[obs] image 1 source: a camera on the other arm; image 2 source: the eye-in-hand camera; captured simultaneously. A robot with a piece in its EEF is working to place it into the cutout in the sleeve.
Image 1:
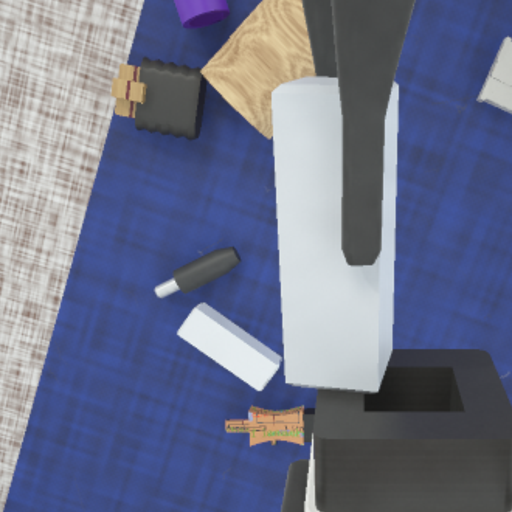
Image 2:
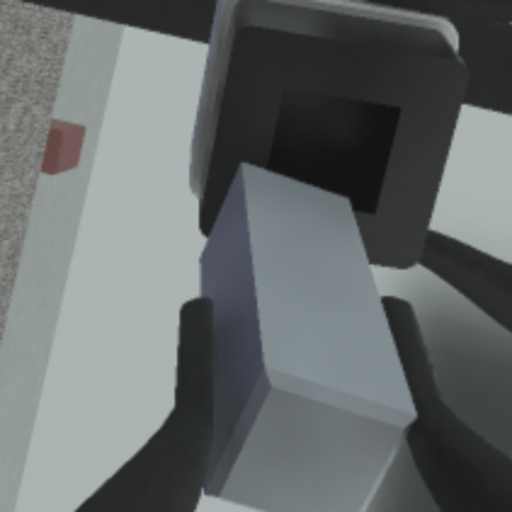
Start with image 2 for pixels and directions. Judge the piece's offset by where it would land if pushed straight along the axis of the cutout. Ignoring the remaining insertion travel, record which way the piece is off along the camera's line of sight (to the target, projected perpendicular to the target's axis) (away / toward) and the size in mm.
Away, 8.1 mm
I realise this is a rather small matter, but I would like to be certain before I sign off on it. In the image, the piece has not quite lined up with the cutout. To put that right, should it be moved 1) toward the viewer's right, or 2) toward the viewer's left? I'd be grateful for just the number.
1
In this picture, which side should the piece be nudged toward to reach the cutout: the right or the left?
It should be nudged toward the right.
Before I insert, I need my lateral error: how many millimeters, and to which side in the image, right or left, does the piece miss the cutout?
8.3 mm, left
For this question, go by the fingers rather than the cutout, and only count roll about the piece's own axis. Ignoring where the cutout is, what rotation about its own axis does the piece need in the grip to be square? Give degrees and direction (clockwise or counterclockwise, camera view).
21° counterclockwise
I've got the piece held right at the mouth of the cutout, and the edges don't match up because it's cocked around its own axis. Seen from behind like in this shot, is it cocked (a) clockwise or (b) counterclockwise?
a
